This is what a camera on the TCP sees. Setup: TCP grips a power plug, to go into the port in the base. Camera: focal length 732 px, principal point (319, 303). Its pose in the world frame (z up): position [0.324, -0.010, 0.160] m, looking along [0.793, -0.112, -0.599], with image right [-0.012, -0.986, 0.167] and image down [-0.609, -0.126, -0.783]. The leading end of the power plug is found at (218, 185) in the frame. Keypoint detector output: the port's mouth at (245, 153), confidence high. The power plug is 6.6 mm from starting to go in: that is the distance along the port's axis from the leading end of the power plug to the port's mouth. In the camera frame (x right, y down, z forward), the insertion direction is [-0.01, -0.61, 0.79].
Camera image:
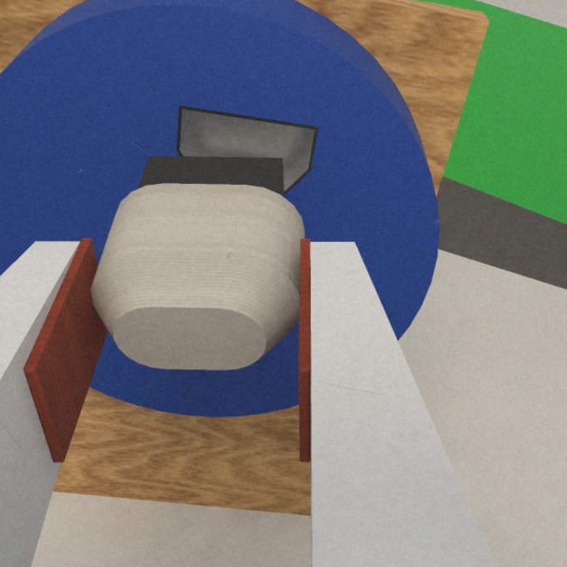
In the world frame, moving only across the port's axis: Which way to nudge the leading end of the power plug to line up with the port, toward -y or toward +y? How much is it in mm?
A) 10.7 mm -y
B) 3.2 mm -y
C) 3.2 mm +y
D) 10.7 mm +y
B

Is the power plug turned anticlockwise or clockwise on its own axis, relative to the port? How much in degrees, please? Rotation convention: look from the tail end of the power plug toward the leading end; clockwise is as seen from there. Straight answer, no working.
9.1° anticlockwise

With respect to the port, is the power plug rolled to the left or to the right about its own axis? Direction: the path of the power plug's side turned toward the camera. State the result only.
left

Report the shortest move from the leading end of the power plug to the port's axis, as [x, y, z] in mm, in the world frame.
[0.0, -3.2, 2.7]

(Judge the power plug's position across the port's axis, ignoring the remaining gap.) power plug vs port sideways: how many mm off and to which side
3.1 mm, left

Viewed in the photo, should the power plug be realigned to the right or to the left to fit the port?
Right

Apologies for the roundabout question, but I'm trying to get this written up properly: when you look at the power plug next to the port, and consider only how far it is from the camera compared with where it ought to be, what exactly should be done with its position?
Move it closer to the camera

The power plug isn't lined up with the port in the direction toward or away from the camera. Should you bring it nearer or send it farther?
Nearer

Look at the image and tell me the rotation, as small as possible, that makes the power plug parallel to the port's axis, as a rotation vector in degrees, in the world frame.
[0, 8, 0]

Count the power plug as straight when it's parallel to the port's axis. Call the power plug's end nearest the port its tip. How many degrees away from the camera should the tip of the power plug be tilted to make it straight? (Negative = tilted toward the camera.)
7.9°

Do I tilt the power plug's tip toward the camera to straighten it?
No.
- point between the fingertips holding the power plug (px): (201, 282)
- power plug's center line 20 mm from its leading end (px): (201, 277)
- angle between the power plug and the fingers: 7.8°
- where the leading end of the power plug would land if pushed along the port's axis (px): (222, 165)
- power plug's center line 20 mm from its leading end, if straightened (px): (203, 260)
